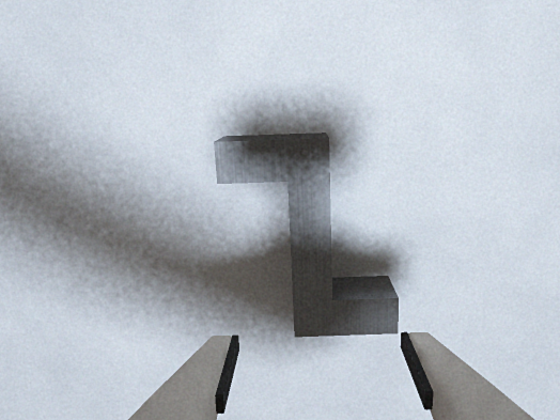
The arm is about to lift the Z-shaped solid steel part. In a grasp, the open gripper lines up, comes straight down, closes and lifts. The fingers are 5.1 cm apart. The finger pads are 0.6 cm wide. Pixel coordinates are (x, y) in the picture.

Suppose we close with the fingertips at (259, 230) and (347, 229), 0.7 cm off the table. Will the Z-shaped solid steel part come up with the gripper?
Yes
